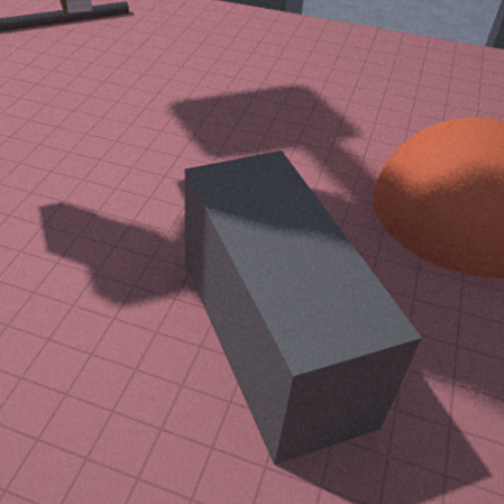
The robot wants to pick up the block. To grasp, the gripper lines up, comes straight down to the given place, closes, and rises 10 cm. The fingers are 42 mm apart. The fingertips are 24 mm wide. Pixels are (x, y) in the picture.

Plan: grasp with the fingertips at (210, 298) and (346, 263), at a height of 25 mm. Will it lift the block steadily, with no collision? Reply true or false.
true
